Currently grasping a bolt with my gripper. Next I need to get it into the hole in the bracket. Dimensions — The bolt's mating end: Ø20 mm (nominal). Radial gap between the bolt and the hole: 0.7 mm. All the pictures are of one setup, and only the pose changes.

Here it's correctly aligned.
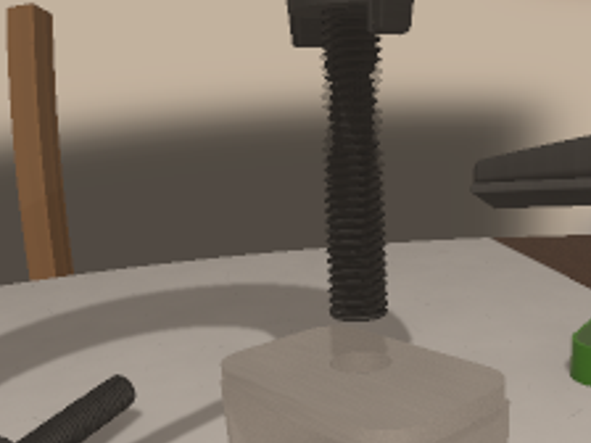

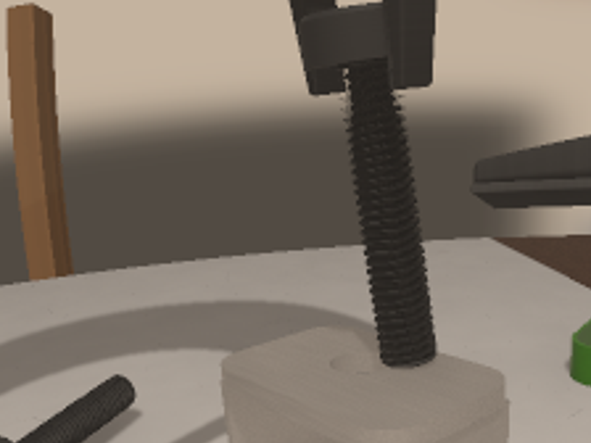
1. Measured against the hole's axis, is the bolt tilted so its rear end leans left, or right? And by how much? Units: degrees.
left, 7°
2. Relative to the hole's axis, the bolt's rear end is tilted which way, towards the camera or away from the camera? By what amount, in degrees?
towards, 3°
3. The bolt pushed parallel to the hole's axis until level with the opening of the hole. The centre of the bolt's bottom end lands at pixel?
(409, 360)

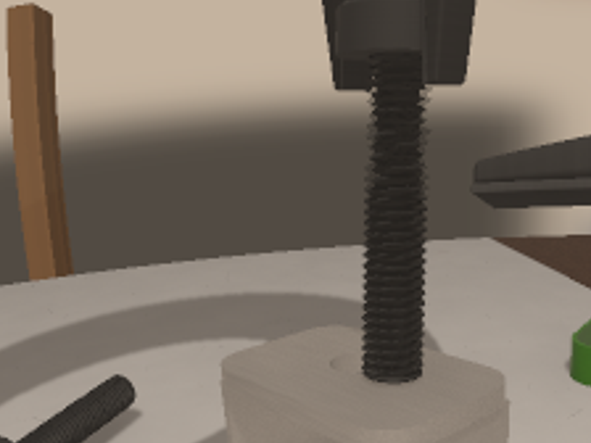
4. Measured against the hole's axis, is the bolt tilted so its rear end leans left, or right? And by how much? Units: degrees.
right, 3°
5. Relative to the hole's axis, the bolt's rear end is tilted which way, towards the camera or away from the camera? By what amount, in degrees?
away, 2°
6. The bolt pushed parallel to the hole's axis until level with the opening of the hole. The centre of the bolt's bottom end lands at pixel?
(392, 376)
